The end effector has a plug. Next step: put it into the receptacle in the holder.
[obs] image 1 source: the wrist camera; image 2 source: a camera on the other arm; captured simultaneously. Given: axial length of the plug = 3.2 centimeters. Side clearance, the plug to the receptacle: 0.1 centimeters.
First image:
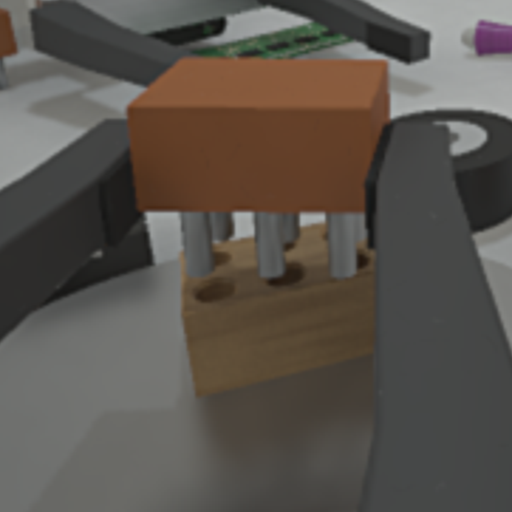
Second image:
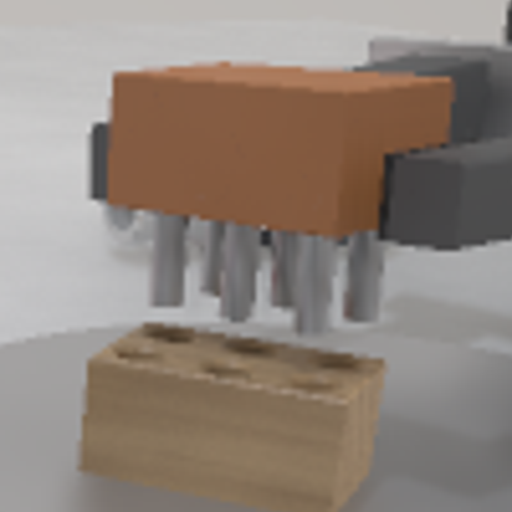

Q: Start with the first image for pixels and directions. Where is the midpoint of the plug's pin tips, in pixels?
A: [280, 252]

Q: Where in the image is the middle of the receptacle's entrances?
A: [281, 258]

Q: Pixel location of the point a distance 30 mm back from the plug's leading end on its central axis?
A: [269, 92]

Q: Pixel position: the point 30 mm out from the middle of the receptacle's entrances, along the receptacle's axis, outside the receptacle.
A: [260, 107]

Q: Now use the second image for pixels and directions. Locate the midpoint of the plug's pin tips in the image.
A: [261, 311]

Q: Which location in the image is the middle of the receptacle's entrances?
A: [239, 357]

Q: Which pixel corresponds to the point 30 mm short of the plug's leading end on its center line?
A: [278, 91]

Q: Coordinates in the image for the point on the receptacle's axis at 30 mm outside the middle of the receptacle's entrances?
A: [267, 137]

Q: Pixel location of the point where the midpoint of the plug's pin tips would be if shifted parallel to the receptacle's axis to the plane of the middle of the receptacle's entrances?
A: [256, 346]

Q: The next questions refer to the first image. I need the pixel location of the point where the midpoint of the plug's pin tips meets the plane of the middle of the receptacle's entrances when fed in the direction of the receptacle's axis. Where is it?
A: [283, 278]

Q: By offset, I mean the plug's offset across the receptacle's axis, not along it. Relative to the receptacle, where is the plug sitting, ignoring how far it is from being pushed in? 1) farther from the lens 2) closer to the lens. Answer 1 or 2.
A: 2

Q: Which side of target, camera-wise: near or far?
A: Near.

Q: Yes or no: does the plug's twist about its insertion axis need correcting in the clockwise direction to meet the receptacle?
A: No
